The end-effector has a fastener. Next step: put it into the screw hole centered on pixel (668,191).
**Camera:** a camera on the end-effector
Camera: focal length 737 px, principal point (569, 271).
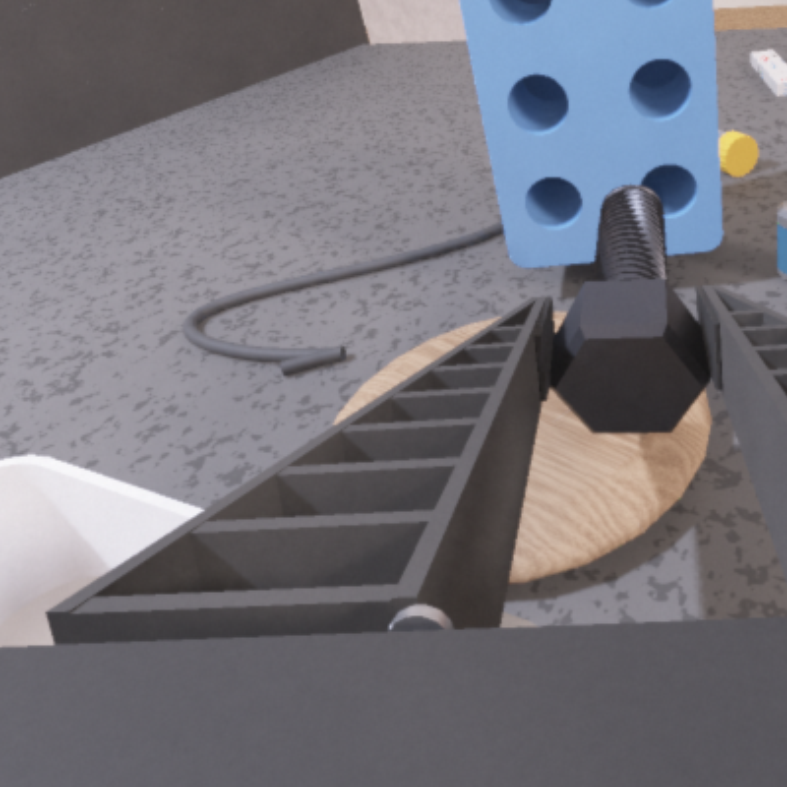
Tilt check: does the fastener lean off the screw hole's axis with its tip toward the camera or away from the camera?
Toward
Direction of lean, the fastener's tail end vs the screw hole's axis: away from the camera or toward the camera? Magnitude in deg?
Away, 4 degrees
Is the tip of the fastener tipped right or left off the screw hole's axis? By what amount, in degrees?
Right, 2 degrees
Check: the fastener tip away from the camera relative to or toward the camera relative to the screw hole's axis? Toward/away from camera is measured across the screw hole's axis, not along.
Toward
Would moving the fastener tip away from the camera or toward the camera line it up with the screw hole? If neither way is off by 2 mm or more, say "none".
Away
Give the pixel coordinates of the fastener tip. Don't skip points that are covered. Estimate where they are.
(631, 212)
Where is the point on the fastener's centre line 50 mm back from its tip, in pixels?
(629, 307)
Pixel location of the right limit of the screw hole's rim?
(697, 188)
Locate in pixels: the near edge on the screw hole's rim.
(665, 164)
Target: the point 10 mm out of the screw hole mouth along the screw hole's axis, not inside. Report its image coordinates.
(670, 202)
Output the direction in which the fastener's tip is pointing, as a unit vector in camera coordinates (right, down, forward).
[0.08, -0.54, 0.84]
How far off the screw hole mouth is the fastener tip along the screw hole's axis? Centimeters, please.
4.08 cm
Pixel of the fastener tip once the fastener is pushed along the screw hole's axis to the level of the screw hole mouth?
(629, 164)
